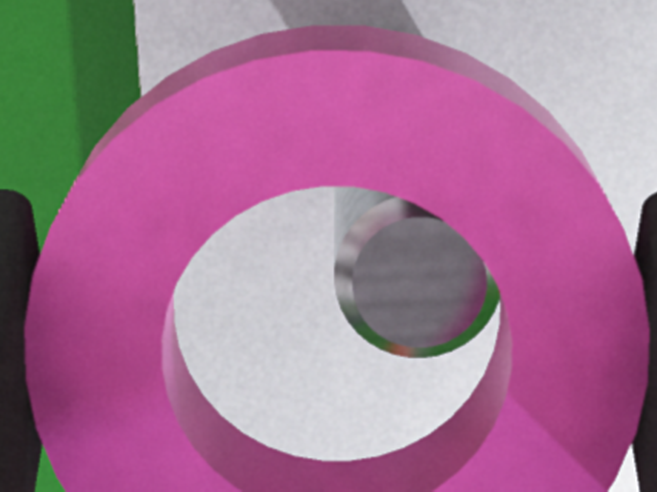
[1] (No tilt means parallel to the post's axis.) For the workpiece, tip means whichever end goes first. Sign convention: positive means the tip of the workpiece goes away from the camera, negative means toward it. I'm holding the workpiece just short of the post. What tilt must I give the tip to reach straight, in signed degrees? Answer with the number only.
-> 2

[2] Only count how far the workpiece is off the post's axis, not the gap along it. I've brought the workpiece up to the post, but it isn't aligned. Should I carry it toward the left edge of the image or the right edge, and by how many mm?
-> The right edge, 5.4 mm

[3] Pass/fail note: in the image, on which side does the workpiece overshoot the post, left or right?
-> Left
